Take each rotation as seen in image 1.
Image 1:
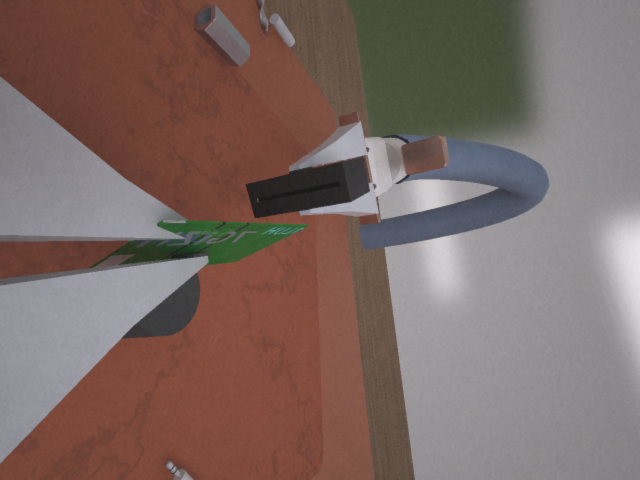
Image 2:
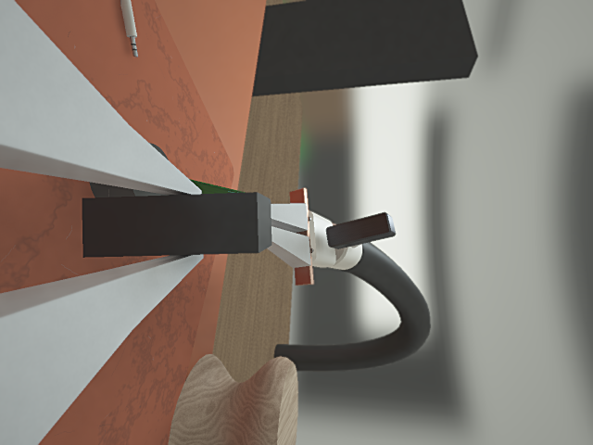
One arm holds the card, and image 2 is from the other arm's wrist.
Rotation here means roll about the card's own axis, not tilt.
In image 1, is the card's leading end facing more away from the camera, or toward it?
Away

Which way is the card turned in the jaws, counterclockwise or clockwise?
Counterclockwise
